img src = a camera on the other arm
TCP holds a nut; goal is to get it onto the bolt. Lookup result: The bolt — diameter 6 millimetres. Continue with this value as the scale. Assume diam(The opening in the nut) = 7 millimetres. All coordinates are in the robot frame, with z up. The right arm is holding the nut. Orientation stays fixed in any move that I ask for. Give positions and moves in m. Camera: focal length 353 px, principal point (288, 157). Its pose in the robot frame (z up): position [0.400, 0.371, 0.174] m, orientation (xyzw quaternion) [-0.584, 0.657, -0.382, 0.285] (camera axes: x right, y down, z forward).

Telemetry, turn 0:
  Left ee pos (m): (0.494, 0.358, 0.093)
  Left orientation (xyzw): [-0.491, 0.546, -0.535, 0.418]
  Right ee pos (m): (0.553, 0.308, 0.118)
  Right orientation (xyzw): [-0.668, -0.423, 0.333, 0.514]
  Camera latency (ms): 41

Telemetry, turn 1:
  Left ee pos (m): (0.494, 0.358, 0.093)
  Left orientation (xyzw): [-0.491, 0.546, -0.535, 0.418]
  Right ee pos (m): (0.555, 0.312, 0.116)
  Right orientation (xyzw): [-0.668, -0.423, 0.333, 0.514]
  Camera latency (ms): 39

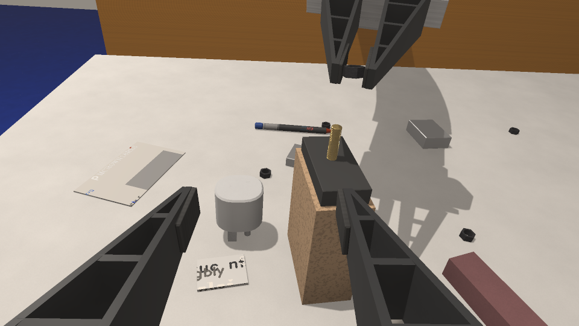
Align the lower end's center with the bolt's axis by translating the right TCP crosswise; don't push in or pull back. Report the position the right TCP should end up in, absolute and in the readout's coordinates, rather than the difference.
(0.558, 0.315, 0.116)
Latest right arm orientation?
[-0.668, -0.423, 0.333, 0.514]
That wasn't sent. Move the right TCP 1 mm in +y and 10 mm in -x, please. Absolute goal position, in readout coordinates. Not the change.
(0.545, 0.313, 0.116)
